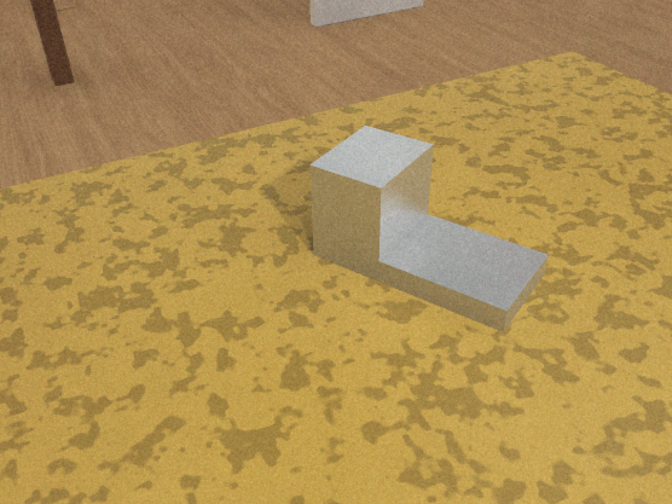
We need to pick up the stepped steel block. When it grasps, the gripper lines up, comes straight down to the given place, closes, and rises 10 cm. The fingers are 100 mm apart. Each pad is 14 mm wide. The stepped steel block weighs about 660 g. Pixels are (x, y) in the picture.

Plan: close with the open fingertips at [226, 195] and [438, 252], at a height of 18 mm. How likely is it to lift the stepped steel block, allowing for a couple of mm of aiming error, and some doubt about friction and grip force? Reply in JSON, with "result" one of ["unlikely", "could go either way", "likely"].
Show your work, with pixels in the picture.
Way in: clear.
The fingers overlap it by 27 mm from their tips.
Width at the pads: 35 mm
Once gripped, the pads press on it about 5° from head-on.
Weight: about 660 g
Center of mass: [396, 219], 20 mm horizontally from the middle of where it's gripped
The pads can hold that.
Answer: {"result": "likely"}
